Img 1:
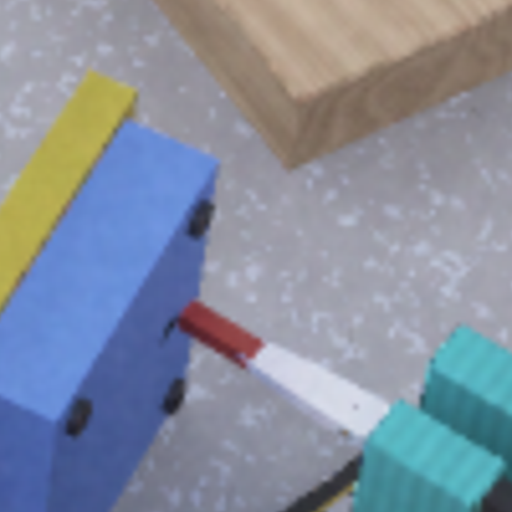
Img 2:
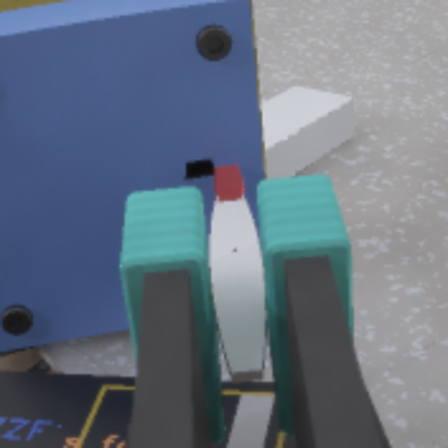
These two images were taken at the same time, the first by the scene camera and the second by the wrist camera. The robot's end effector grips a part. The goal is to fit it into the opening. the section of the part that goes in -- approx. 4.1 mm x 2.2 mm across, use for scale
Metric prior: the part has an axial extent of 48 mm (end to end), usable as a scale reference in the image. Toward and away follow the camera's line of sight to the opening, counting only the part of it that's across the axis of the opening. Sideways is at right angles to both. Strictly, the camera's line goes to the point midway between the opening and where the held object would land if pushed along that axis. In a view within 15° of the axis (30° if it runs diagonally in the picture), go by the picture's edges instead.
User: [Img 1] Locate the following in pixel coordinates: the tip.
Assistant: [185, 311]
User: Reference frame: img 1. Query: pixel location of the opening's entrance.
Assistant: [170, 327]
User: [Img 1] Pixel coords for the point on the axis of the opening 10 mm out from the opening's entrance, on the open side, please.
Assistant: [242, 360]
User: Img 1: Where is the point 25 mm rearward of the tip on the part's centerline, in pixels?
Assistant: [354, 415]
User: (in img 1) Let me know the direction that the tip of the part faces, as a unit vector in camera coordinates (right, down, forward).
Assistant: [-0.78, -0.45, 0.44]
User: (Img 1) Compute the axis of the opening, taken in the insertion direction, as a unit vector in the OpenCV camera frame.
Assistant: [-0.86, -0.36, 0.36]
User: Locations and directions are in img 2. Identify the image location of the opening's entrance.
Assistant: [200, 169]
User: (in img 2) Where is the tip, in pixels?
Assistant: [227, 172]
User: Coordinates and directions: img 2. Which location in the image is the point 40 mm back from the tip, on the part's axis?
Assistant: [242, 330]
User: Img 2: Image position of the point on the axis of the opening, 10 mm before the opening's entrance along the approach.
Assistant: [211, 199]
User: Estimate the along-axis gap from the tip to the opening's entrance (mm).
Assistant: 0.4 mm
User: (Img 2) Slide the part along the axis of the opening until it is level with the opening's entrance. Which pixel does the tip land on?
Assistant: [226, 170]
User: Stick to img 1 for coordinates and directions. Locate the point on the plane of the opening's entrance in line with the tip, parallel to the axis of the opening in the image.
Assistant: [182, 310]
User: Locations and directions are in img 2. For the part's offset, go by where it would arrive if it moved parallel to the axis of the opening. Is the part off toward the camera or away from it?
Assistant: away
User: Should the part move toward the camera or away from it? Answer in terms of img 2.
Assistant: toward
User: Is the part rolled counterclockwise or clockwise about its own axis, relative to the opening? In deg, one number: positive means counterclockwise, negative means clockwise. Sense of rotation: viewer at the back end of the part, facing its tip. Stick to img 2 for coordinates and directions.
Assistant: 0
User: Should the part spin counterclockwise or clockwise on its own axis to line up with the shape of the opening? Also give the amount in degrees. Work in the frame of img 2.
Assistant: 0°
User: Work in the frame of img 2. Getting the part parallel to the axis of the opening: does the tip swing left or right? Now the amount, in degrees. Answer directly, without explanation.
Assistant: Left, 8°
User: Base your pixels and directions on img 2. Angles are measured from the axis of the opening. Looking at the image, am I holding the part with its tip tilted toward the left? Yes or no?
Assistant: No
